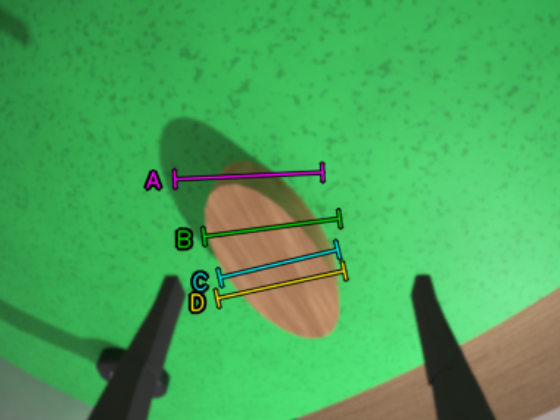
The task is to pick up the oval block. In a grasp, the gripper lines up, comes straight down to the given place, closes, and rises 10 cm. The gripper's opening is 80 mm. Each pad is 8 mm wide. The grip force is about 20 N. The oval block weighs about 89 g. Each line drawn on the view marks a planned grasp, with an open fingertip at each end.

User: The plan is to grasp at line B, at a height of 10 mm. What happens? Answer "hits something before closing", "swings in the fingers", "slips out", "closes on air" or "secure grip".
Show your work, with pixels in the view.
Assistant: Open fingertips: (204, 236) and (339, 218)
Way in: clear.
The fingers overlap it by 14 mm from their tips.
Width at the pads: 54 mm
Once gripped, the pads press on it about 10° from head-on.
Weight: about 89 g
Center of mass: (281, 263), 27 mm horizontally from the middle of where it's gripped
The pads can hold that.
Answer: secure grip
